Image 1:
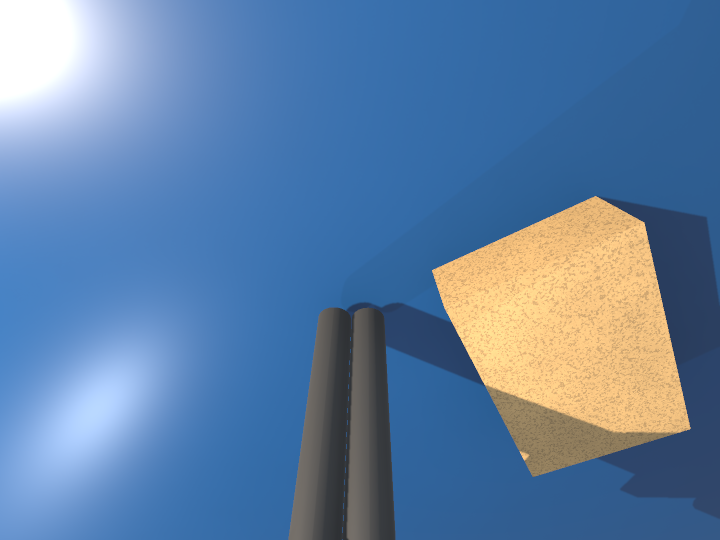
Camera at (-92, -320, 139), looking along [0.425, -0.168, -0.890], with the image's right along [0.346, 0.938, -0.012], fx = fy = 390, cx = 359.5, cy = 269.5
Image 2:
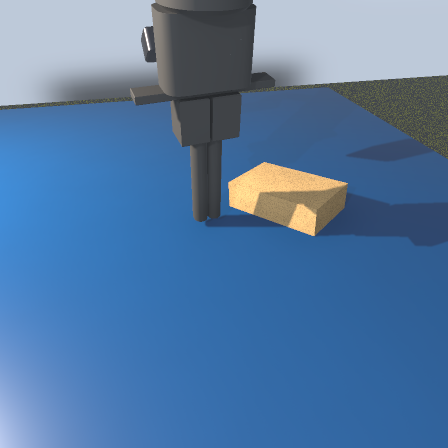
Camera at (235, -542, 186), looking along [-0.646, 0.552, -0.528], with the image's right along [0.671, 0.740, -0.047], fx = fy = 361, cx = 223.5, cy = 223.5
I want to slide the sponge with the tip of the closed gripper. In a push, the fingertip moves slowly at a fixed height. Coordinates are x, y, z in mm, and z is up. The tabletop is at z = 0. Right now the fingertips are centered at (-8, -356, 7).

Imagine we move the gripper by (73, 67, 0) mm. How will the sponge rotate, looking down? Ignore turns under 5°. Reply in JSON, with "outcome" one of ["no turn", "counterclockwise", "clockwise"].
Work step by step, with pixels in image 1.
The push goes from (351, 320) to (546, 404).
In image 1, it goes mostly right.
The center of mass is at (561, 349). Projected to the push's height, it's at (554, 339).
The push's line passes below the center of mass.
Pushing right, below the center of mass, turns it counterclockwise.
Answer: {"outcome": "counterclockwise"}

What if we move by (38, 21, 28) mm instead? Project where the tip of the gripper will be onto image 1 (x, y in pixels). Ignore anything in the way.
(437, 428)
